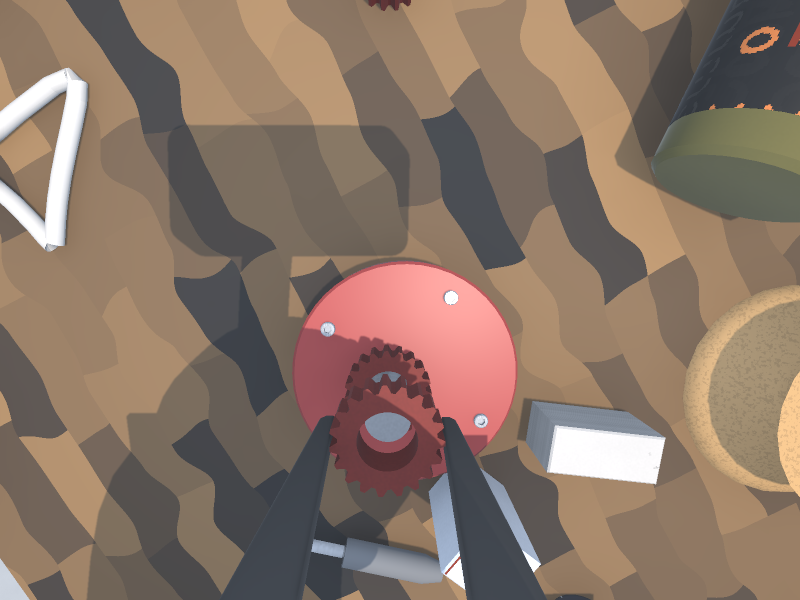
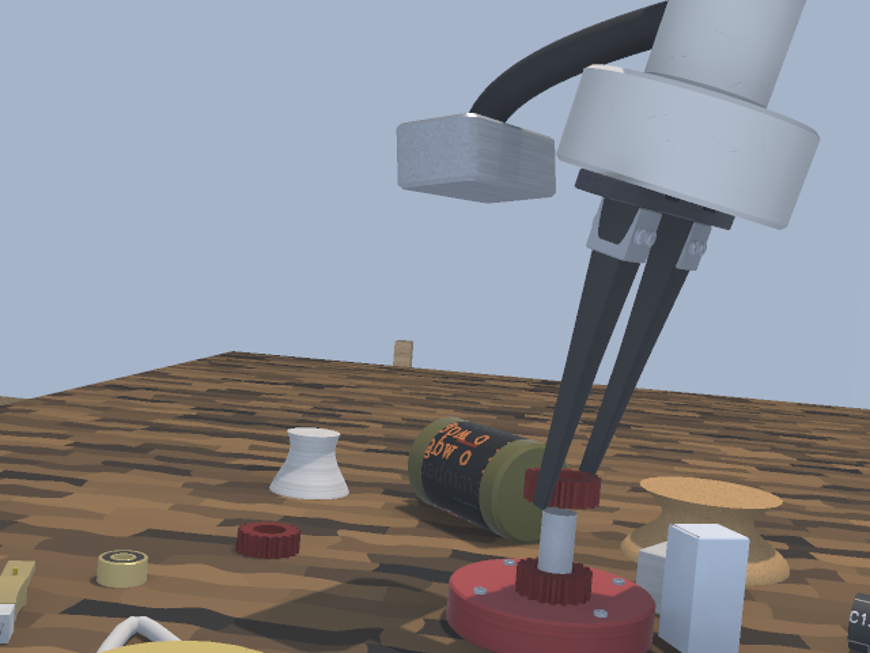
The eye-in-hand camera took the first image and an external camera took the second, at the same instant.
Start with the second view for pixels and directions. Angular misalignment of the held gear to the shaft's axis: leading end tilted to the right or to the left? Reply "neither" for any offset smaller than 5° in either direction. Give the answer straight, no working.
neither
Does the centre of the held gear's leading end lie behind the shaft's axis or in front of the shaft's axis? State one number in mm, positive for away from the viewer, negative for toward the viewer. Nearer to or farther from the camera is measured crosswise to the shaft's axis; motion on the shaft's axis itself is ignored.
0
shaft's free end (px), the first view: (387,419)
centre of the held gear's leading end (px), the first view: (387,426)
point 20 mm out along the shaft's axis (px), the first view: (387,456)
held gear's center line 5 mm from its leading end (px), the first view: (387,434)
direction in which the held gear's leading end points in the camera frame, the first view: [-0.02, -0.12, 0.99]
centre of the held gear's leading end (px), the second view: (560,500)
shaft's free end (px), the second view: (559,511)
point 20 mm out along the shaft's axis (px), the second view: (564,455)
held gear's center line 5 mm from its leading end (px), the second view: (562,486)
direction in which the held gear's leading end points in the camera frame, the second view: [-0.08, 1.00, 0.05]
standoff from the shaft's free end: 4 mm
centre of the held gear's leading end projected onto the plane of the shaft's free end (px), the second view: (559,511)
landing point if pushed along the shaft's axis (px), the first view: (387,419)
